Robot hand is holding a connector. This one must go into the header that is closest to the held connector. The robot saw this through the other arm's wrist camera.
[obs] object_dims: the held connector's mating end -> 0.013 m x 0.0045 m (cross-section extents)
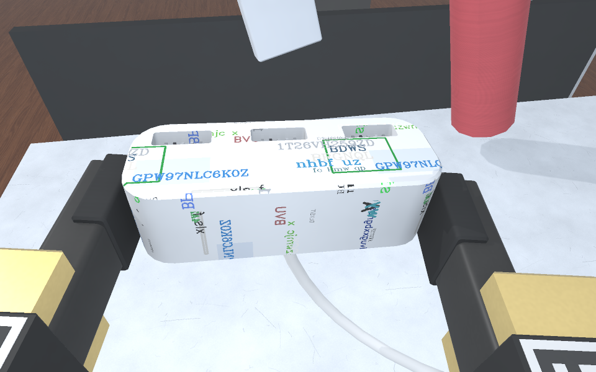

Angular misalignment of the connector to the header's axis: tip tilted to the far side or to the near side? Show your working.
If it were straight, the connector would be seen about 66° from end-on
It's seen about 71° from end-on
Its tail end leans 71 - 66 = 5° to the far side, so its tip points to the near side
So: near side
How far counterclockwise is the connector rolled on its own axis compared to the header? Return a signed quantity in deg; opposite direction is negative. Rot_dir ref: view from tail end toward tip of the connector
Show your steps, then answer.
Across its tip, its midline runs from (257, 59) to (319, 37)
Matched to the header, that would run from (256, 57) to (320, 39)
So it's rolled about 10° counterclockwise
So: 10
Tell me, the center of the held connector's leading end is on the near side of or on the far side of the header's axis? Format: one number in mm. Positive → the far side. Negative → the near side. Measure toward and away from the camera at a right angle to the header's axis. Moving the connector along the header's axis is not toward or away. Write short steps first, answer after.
Tip at (288, 48), header at (278, 134)
Gap along the axis ≈ 23.5 mm
Pushed straight in, it lands at (284, 144)
Its miss has a component of 10.4 px to the near side
Scale that way ≈ 2.51 px/mm
Offset = 10.4 / 2.51 = 4.1 mm
So: -4.1
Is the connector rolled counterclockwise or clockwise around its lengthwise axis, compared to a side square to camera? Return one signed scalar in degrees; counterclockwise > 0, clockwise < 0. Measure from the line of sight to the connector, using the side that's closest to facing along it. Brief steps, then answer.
Across its tip, its midline runs from (257, 59) to (319, 37)
Square to the camera, that would run from (256, 57) to (320, 39)
So it's rolled about 12° counterclockwise
So: 12
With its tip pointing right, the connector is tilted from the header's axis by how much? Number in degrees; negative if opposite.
17
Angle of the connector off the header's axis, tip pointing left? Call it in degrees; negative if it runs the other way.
-17
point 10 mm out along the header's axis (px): (279, 98)
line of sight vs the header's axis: 54°
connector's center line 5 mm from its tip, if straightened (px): (289, 22)
